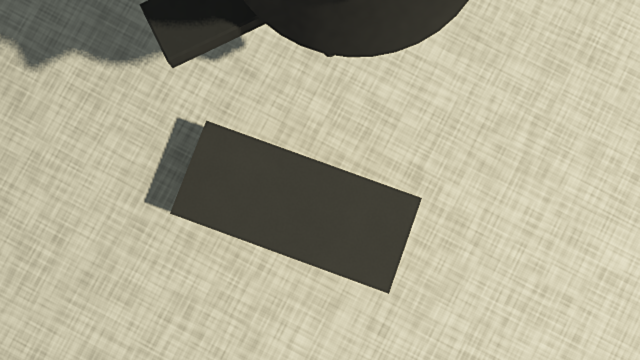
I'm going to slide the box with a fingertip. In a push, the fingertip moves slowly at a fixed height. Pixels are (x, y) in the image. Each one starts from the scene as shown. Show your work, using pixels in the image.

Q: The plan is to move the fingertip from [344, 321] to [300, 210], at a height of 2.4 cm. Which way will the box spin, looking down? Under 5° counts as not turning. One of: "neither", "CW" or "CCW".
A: Center of mass: [297, 208]
Looking along the push, its line passes 0.1 cm right of the center of mass.
The fingertip meets that side 42° from head-on, so it slides along it, and the force ends up right of the center of mass.
That turns it counterclockwise.
Answer: CCW

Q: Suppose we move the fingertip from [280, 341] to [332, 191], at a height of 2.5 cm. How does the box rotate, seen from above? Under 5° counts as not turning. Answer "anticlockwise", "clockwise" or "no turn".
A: Center of mass: [297, 208]
Looking along the push, its line passes 1.1 cm right of the center of mass.
Pushing on the right turns it counterclockwise.
Answer: anticlockwise

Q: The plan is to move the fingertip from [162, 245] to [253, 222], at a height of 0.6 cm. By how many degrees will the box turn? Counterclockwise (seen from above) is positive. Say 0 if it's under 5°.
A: Center of mass: [297, 208]
Looking along the push, its line passes 0.1 cm right of the center of mass.
The fingertip meets that side 56° from head-on, so it slides along it, and the force ends up left of the center of mass.
That turns it clockwise.
Answer: -23

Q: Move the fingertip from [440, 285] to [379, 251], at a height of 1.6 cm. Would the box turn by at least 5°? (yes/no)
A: Center of mass: [297, 208]
Looking along the push, its line passes 0.1 cm right of the center of mass.
That leaves almost no lever to turn it.
Answer: no

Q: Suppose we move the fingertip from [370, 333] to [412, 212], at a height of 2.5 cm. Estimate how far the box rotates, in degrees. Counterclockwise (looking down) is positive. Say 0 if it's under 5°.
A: Center of mass: [297, 208]
Looking along the push, its line passes 4.4 cm right of the center of mass.
Pushing on the right turns it counterclockwise.
Answer: 35

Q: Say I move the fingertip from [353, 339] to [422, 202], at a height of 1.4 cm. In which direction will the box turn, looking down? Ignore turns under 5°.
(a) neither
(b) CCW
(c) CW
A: Center of mass: [297, 208]
Looking along the push, its line passes 4.5 cm right of the center of mass.
Pushing on the right turns it counterclockwise.
Answer: b
